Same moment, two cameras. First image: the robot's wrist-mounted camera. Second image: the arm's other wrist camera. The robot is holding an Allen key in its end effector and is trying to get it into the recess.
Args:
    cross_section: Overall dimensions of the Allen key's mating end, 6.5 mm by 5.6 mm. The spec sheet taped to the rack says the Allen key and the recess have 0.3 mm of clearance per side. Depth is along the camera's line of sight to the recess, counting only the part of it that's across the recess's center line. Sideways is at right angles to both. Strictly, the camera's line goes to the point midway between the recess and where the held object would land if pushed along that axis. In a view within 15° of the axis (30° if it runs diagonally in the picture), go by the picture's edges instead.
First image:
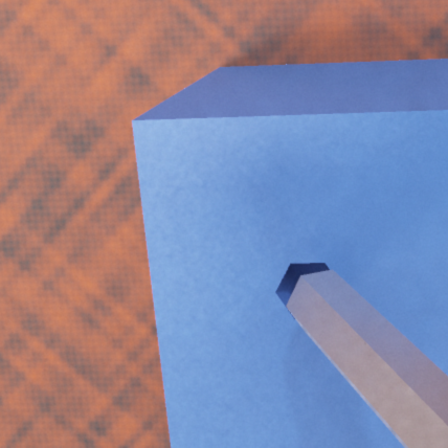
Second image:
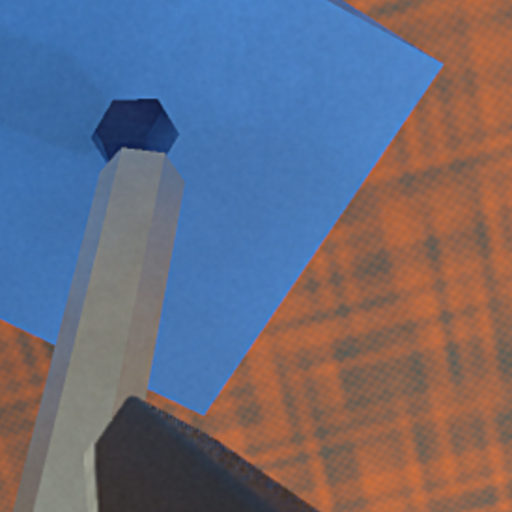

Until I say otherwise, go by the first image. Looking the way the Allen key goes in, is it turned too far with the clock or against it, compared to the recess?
With it
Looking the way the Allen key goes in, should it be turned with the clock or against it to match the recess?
Against it
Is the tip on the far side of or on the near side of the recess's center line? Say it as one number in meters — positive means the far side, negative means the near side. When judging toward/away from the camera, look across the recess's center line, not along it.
-0.0015
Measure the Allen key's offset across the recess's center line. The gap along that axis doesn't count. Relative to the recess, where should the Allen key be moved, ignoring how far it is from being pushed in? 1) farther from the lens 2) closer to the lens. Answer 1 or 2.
1
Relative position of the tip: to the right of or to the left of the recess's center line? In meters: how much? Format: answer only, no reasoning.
0.0009 m right
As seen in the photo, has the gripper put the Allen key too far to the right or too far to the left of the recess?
It has put it too far to the right.
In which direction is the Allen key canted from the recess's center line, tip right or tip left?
left
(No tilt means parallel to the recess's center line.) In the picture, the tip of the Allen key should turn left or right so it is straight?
right
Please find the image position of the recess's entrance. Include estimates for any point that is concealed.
(309, 291)
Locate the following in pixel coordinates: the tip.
(316, 298)
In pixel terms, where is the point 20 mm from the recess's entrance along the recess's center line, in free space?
(267, 386)
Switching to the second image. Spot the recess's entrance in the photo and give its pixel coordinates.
(134, 136)
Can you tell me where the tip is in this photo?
(143, 173)
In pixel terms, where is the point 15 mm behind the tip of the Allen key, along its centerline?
(109, 326)
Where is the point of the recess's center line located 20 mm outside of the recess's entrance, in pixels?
(177, 233)
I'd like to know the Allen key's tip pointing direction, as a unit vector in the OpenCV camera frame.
[0.26, -0.68, 0.68]
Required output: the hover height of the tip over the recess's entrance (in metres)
0.0040
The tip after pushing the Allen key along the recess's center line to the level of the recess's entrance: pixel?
(135, 156)
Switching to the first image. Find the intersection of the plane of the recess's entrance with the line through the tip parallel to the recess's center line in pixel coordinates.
(323, 282)
